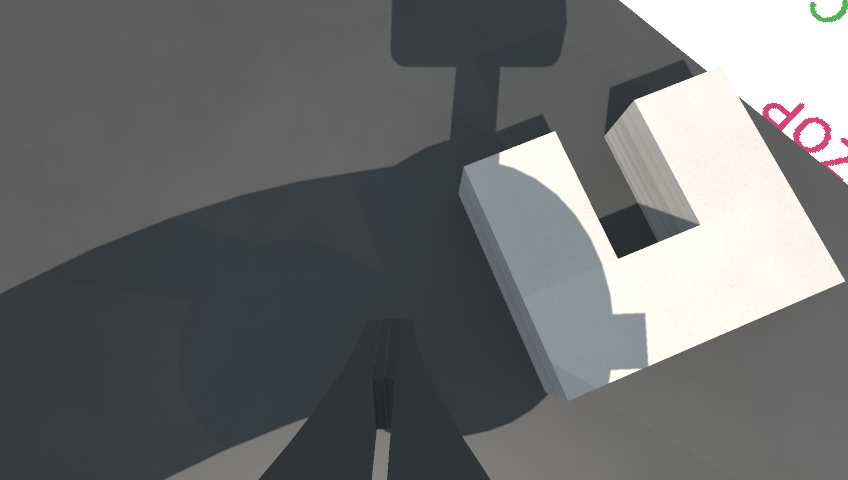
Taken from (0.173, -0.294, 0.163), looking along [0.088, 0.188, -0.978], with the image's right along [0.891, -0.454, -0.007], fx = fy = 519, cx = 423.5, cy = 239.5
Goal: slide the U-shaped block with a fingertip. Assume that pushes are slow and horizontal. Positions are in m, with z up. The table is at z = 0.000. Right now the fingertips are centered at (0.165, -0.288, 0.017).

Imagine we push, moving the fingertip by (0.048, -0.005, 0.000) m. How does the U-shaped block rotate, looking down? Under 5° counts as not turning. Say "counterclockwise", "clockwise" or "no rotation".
no rotation

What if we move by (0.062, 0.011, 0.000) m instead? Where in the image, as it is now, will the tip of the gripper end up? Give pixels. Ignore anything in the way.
(564, 208)

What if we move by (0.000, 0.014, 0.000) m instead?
(368, 294)
